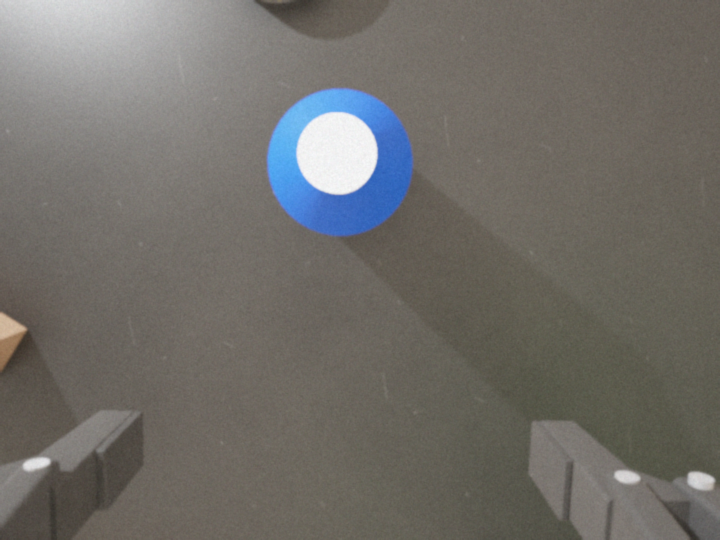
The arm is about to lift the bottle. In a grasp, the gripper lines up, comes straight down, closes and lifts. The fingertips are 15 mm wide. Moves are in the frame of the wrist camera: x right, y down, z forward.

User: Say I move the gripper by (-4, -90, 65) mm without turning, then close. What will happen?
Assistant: It's held firmly, and lifts cleanly.
